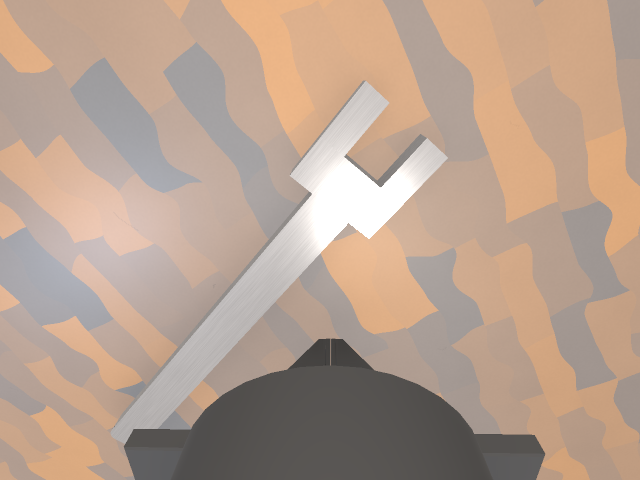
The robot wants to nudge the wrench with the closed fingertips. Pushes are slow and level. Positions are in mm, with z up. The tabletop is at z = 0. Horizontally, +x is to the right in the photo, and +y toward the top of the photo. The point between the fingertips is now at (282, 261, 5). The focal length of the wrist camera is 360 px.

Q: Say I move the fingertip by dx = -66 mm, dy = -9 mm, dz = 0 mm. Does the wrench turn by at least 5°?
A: Yes.

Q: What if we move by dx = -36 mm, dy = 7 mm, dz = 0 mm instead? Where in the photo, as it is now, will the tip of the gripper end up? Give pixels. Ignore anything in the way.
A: (236, 326)

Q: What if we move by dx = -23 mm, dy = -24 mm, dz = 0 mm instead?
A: (273, 388)

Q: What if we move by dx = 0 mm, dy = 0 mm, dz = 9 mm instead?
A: (330, 358)

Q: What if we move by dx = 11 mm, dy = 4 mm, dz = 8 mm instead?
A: (360, 347)
